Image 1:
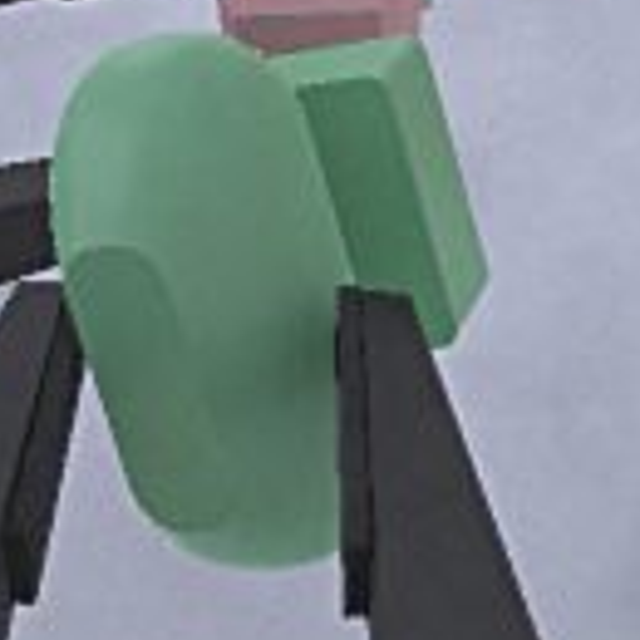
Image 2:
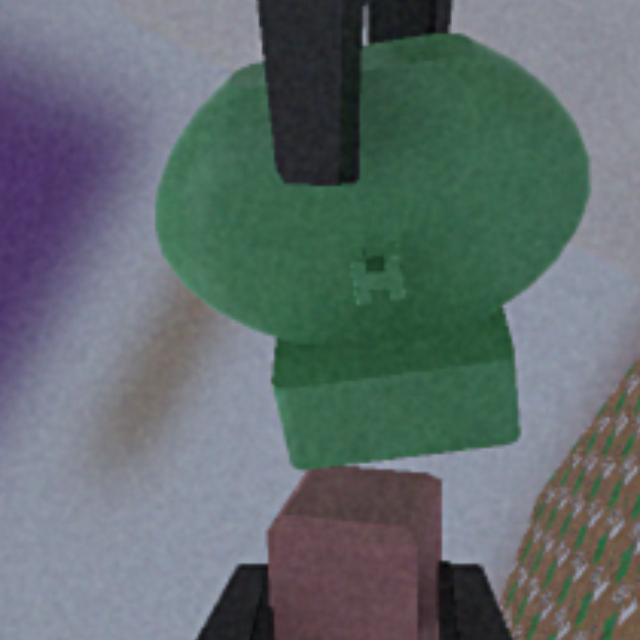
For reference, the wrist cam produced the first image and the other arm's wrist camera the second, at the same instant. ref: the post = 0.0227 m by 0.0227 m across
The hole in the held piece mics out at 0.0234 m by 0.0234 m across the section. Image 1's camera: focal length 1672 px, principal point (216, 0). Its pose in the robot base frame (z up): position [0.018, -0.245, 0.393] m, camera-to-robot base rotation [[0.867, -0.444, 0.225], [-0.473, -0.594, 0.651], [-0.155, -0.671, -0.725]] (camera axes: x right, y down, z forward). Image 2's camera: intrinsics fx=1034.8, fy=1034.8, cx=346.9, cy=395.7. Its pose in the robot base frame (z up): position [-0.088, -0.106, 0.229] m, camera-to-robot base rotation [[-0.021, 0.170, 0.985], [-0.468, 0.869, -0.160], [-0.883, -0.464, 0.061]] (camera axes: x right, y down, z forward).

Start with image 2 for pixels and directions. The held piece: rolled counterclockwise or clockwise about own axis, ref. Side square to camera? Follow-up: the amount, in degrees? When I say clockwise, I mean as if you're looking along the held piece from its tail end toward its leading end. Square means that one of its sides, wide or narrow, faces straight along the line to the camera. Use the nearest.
Clockwise, 2.2 deg
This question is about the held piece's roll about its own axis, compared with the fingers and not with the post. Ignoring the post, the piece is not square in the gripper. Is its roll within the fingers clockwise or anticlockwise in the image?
Anticlockwise
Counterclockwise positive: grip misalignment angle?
+18.8°
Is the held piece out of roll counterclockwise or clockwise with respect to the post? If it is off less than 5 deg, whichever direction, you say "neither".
Counterclockwise
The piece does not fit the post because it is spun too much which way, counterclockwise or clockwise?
counterclockwise
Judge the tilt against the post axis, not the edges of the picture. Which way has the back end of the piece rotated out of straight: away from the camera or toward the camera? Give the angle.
Toward the camera, 13.2°
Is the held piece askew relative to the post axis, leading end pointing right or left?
Right
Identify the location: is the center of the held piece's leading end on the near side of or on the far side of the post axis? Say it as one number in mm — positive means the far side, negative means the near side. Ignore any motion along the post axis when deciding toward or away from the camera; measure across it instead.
+2.2
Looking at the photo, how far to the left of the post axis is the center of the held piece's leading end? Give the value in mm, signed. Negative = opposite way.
-6.4
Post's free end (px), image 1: (311, 81)
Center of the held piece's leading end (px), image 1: (332, 178)
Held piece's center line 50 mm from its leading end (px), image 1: (151, 390)
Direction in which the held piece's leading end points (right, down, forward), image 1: [0.40, -0.31, 0.86]
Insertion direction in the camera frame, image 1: [0.15, -0.38, 0.91]
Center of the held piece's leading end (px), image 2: (400, 394)
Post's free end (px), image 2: (358, 493)
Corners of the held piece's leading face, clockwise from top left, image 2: (298, 352), (494, 325), (523, 444), (289, 473)
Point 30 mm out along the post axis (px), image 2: (356, 305)
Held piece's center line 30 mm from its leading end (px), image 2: (372, 211)
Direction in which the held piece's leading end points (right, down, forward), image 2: [0.15, 0.82, 0.55]
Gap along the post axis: 15.4 mm
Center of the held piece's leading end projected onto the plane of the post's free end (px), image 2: (399, 486)
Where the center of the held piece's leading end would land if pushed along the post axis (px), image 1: (343, 121)
